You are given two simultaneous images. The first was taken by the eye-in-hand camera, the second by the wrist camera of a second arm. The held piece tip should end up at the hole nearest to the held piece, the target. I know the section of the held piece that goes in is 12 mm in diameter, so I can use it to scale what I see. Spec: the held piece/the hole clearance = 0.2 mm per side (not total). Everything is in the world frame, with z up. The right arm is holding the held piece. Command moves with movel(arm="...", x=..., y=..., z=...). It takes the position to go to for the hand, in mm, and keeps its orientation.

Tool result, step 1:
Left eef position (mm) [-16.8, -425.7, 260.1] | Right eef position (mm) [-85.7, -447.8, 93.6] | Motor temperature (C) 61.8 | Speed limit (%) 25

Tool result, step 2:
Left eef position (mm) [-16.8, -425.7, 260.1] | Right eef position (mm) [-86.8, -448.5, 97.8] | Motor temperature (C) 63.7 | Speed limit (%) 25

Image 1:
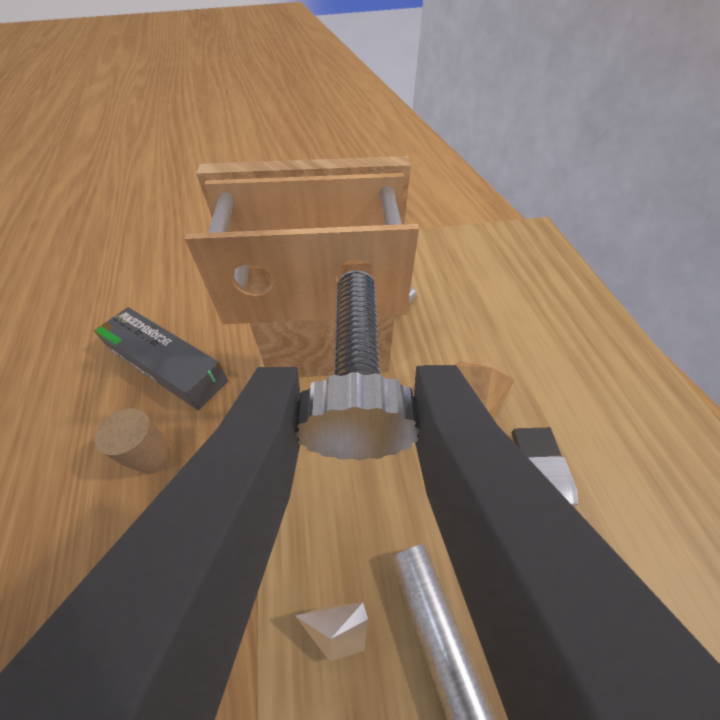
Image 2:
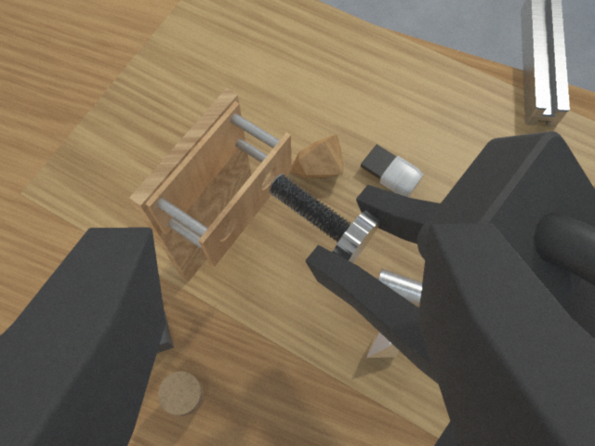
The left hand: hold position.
movel(arm="left", x=-16.8, y=-425.7, z=260.1)

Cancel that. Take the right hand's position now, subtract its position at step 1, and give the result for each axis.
[-1.1, -0.7, 4.2]
